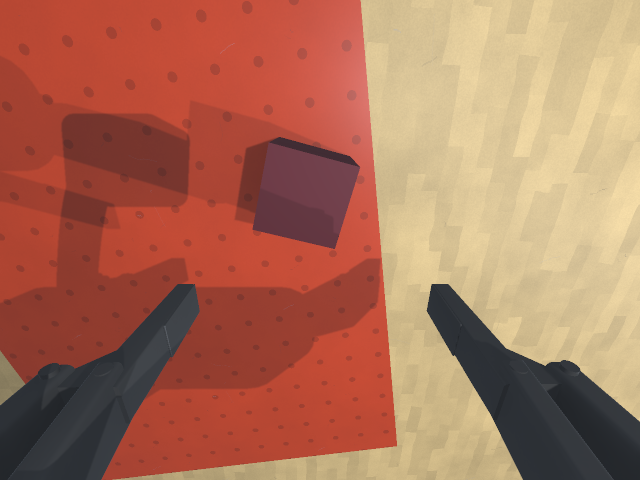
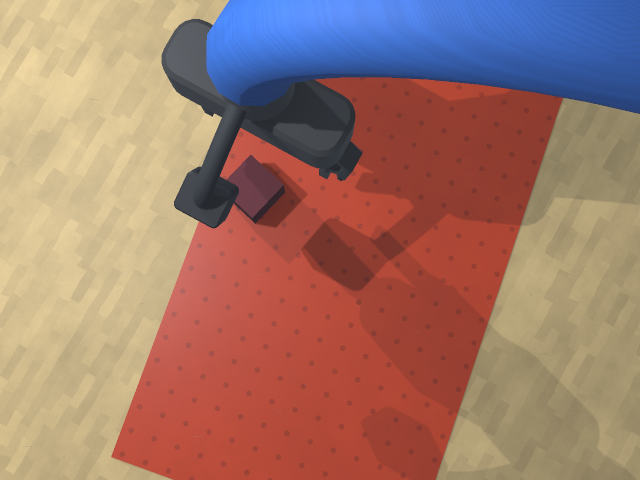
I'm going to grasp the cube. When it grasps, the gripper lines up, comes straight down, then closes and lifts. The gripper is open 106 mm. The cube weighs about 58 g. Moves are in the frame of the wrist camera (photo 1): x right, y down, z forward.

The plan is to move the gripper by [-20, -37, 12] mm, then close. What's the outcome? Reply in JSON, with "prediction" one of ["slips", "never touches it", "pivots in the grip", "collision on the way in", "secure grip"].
{"prediction": "secure grip"}
